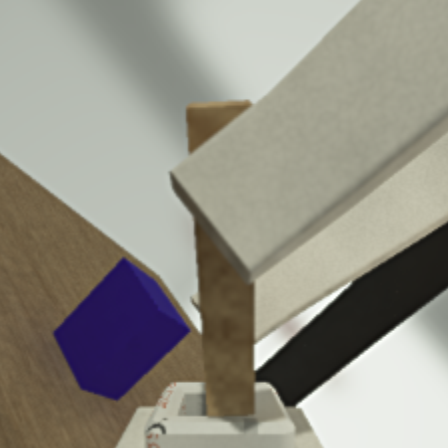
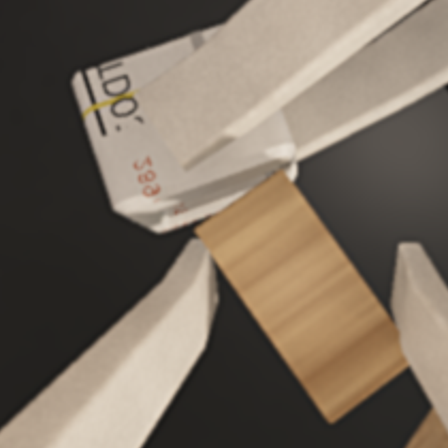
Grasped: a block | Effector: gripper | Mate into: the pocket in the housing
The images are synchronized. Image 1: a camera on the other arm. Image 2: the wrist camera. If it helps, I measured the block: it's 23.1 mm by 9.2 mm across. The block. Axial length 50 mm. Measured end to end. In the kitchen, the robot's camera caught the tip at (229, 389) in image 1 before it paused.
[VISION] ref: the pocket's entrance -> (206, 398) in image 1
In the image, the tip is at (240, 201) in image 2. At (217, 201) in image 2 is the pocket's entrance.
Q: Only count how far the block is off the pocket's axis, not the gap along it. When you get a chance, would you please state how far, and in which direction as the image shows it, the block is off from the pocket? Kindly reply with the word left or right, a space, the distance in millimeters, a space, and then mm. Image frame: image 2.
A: right 5 mm
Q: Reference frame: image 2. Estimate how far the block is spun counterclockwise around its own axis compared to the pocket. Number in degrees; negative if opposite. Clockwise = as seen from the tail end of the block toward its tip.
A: 0
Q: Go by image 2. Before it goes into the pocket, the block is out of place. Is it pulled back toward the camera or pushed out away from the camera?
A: Pulled back
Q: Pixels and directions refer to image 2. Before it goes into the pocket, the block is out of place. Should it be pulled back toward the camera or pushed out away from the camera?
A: Pushed out
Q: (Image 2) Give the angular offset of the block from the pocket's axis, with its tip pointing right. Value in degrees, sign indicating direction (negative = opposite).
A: -15
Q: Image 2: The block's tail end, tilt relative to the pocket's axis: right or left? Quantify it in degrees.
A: right, 15°
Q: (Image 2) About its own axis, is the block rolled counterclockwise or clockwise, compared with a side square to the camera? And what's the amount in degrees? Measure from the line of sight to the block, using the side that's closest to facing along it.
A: clockwise, 1°
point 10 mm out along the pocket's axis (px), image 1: (206, 354)
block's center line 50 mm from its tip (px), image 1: (218, 108)
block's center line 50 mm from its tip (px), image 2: (371, 385)
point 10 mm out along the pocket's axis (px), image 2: (231, 240)
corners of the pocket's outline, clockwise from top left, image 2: (157, 215), (267, 175), (271, 188), (172, 224)
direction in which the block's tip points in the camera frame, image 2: [-0.58, -0.81, 0.05]
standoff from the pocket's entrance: 0.003 m
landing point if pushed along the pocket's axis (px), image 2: (235, 188)
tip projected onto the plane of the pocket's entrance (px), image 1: (229, 403)
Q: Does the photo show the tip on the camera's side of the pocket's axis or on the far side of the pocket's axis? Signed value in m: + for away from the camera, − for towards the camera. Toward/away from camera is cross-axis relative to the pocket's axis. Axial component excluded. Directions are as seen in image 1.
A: -0.005
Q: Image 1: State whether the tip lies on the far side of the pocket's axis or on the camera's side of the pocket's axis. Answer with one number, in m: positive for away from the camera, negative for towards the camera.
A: -0.005
